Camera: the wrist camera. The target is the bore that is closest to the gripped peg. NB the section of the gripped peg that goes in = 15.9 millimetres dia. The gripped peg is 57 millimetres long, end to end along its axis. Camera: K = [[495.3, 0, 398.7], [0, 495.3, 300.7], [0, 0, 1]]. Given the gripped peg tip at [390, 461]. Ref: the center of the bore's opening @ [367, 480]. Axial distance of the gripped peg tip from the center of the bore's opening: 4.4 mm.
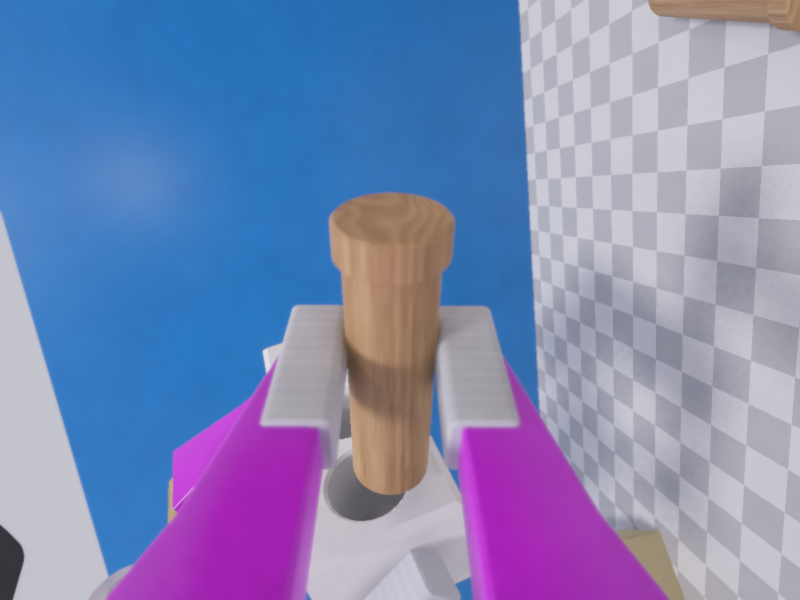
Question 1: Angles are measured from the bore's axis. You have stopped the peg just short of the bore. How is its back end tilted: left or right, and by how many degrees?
Right, 10.0°

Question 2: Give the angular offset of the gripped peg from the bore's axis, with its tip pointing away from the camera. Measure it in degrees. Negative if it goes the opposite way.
3.2

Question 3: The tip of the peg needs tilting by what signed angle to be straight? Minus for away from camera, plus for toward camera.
+3.2°

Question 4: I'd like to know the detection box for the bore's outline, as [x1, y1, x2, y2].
[326, 446, 407, 518]

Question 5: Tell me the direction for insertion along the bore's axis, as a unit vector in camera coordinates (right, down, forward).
[0.17, 0.81, 0.56]

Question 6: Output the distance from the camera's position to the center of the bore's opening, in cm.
11.6 cm

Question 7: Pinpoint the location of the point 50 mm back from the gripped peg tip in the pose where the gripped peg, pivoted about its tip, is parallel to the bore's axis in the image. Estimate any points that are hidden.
[334, 262]

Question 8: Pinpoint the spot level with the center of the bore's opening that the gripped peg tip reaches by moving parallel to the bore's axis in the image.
[394, 474]
